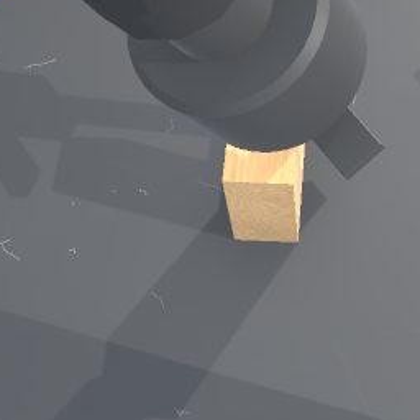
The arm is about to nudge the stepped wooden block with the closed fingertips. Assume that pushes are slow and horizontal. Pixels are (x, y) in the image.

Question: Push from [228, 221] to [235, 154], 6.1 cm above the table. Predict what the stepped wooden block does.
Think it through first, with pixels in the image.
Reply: In the image, it goes mostly up.
The center of mass is at [266, 174]. Projected to the push's height, it's at [263, 145].
The push's line passes left of the center of mass.
Pushing up, left of the center of mass, turns it clockwise.
Answer: It slides, and turns clockwise by about 30° (seen from above).
